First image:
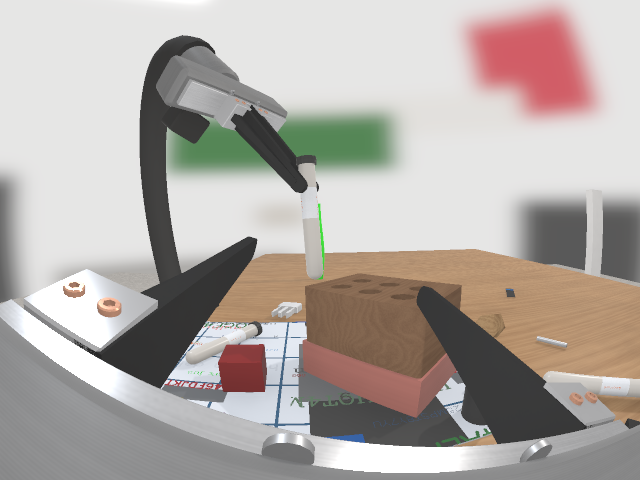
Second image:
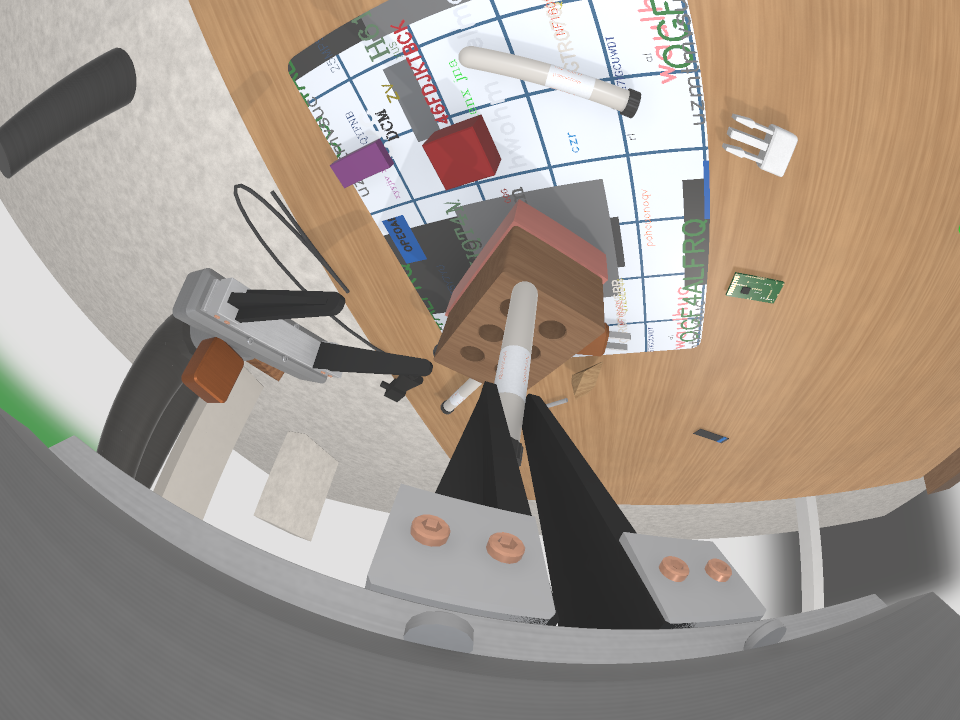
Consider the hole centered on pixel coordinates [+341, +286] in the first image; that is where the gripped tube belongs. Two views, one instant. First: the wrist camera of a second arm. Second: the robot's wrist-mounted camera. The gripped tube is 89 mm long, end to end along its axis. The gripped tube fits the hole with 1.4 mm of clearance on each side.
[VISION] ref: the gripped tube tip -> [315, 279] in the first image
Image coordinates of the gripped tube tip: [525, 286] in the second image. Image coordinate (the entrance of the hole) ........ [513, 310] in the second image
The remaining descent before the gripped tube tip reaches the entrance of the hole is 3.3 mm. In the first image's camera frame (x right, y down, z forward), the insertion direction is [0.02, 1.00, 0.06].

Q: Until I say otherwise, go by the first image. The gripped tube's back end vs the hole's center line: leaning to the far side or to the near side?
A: Far side
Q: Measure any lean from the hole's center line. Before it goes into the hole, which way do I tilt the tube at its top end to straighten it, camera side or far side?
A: Camera side
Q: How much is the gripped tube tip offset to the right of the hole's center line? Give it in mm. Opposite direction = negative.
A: -18.0
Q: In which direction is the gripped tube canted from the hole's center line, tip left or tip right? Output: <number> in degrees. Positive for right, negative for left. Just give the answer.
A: +3
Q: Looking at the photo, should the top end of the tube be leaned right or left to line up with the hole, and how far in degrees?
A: Right, 3°
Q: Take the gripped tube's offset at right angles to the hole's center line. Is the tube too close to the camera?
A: No.
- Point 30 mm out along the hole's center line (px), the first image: [340, 242]
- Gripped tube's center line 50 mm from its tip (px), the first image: [310, 209]
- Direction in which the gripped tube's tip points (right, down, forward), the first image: [0.08, 1.00, 0.03]
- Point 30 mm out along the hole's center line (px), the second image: [505, 355]
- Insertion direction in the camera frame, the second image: [0.19, -0.78, 0.60]
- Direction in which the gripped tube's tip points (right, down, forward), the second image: [0.18, -0.74, 0.65]
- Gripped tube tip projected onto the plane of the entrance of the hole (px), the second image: [526, 282]
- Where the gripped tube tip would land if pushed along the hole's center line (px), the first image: [315, 283]
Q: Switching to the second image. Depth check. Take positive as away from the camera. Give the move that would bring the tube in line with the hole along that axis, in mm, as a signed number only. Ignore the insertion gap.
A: +20.3
